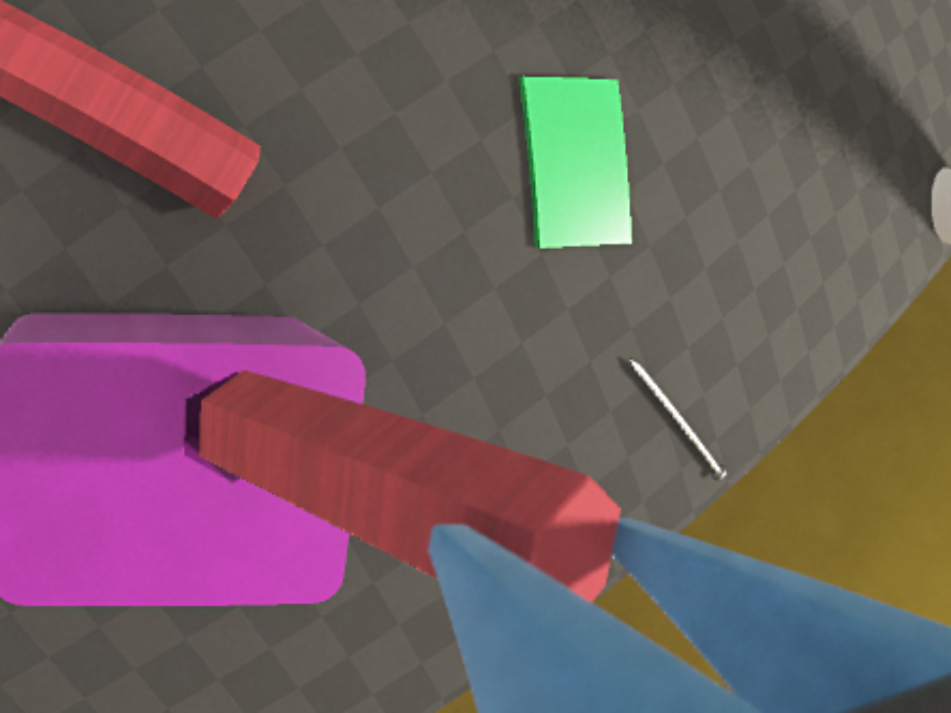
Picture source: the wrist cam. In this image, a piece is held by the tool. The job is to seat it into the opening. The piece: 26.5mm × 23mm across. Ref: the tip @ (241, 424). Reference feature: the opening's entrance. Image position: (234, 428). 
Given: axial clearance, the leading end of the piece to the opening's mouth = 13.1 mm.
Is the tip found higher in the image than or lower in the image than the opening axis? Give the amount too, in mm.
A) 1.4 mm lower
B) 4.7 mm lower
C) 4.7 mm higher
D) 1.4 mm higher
C

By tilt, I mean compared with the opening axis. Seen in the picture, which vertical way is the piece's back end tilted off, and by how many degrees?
Up, 2°

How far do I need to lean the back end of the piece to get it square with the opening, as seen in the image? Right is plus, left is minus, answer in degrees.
-22°

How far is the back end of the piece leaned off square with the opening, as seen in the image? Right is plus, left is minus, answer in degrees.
22°
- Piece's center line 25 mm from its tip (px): (302, 448)
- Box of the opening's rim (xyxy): [184, 375, 283, 478]
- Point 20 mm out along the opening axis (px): (248, 451)
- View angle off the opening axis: 18°
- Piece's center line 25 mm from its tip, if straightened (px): (261, 455)
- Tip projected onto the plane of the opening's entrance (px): (232, 410)
